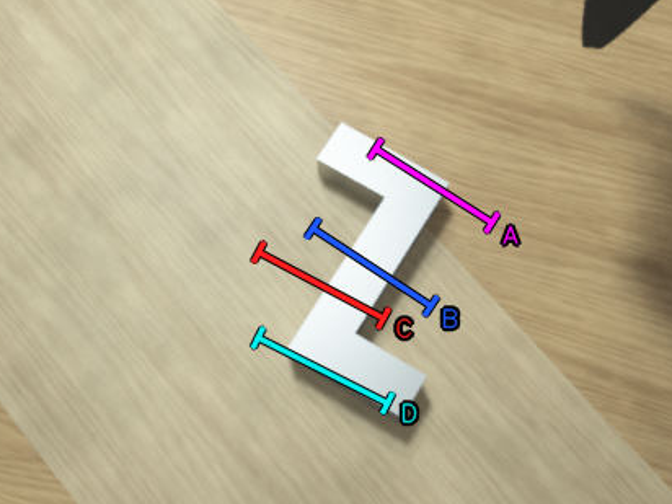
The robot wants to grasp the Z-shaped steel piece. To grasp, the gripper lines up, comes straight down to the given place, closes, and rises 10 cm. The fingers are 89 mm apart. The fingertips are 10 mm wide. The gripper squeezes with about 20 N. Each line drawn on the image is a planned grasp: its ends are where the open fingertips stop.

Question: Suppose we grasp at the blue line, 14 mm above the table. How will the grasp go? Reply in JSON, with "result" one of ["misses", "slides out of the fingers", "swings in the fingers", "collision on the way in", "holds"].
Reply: {"result": "holds"}
